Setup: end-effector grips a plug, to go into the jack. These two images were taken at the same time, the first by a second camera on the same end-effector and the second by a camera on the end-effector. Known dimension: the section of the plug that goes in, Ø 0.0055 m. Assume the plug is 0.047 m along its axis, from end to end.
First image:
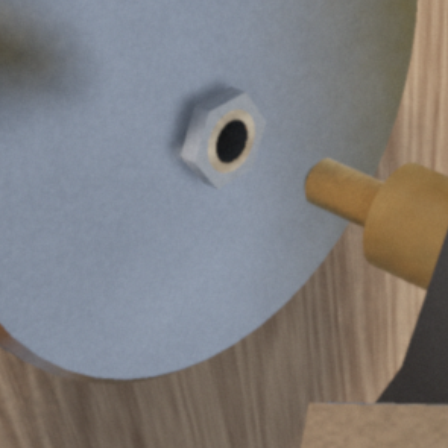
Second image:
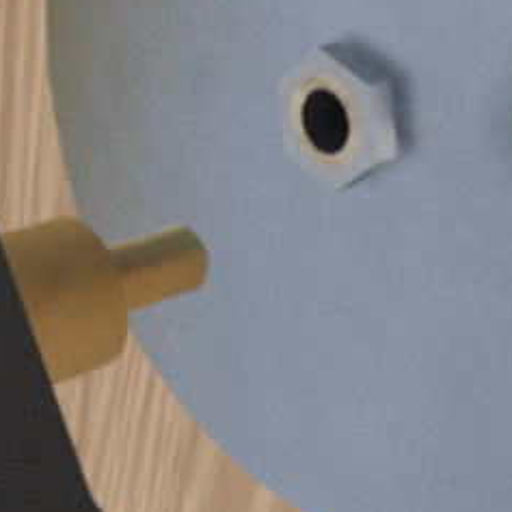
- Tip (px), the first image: (314, 178)
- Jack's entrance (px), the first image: (231, 141)
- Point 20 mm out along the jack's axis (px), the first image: (360, 195)
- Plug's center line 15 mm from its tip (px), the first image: (426, 228)
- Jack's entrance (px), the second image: (325, 121)
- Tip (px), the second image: (192, 254)
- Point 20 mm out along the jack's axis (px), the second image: (138, 184)
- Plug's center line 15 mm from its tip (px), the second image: (37, 306)
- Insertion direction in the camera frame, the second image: [0.85, -0.32, 0.41]
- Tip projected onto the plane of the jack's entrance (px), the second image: (354, 194)
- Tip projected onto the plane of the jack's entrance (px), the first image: (197, 129)
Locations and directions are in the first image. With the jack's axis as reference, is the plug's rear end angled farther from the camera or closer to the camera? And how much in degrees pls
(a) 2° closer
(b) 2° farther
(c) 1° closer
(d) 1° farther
b
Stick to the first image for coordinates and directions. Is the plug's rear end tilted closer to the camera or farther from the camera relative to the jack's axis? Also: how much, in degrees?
Farther, 2°
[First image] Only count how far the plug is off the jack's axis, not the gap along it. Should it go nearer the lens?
No
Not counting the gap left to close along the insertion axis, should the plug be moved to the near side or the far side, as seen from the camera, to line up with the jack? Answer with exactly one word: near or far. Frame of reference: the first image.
far
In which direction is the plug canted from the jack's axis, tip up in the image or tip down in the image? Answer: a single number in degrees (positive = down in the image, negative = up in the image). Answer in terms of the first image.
-1
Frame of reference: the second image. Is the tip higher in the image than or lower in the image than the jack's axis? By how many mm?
Lower, 7 mm
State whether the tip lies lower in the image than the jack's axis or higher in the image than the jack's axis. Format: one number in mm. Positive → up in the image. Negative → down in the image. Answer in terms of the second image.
-7
